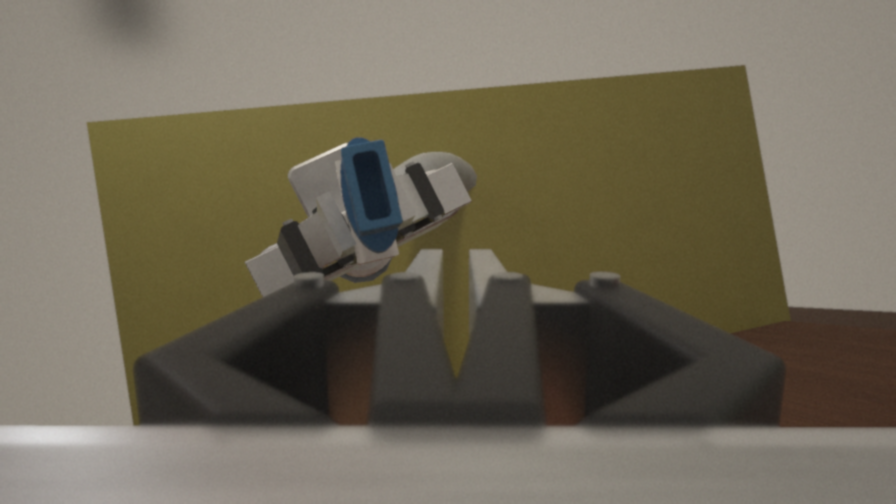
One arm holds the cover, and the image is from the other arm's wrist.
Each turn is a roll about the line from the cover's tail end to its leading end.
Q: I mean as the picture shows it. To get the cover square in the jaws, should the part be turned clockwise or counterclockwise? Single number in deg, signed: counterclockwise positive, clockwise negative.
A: 14
